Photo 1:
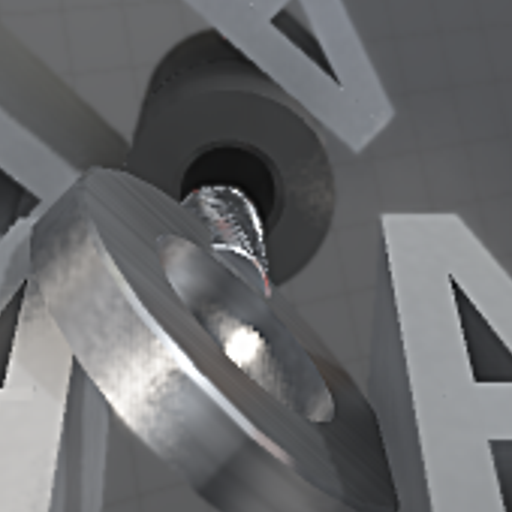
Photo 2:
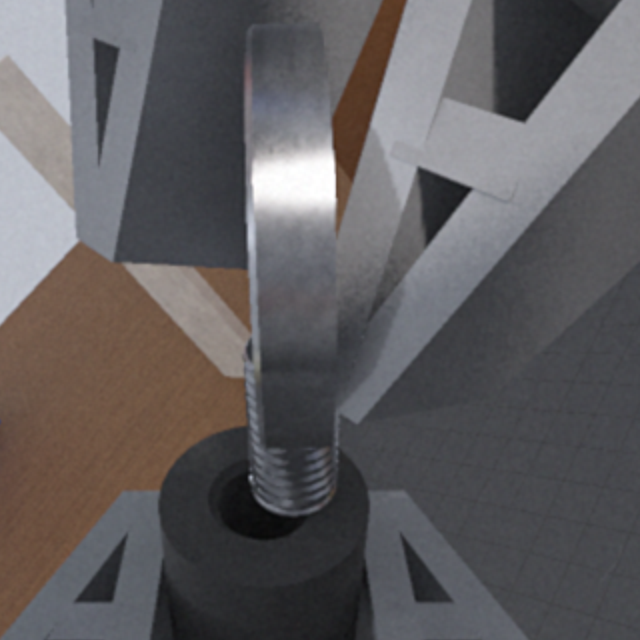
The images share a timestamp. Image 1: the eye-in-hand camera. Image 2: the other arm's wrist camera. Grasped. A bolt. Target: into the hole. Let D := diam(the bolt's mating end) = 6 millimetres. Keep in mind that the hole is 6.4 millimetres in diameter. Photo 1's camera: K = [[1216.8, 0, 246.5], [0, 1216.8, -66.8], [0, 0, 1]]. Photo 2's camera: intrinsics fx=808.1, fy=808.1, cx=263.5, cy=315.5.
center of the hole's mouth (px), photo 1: [227, 195]
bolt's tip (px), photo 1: [215, 227]
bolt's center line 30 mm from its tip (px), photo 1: [225, 454]
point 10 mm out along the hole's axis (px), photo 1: [227, 250]
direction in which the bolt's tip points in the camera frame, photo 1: [-0.04, -0.08, 1.00]
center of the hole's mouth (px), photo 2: [264, 496]
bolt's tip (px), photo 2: [294, 485]
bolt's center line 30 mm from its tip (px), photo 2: [284, 47]
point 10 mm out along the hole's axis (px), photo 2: [264, 385]
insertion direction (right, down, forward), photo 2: [0.00, 0.81, 0.58]
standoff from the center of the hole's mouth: 0.3 mm
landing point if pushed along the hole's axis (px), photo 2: [294, 487]
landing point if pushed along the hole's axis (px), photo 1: [215, 226]

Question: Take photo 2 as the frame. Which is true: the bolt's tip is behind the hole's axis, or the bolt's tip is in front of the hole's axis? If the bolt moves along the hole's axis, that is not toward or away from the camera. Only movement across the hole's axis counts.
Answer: behind

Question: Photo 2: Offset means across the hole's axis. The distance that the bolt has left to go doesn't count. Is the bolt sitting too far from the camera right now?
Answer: Yes

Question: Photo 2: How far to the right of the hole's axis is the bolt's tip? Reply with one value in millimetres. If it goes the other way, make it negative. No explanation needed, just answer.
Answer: 2.1

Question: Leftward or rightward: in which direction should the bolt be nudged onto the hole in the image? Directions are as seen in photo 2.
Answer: Leftward

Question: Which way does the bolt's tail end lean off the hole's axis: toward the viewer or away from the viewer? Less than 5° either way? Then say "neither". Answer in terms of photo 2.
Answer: neither

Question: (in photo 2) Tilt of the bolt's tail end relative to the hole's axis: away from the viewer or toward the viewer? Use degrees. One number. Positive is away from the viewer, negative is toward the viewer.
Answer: 0

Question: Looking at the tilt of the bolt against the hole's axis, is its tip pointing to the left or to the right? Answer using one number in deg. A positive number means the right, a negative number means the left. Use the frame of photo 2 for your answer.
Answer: 2
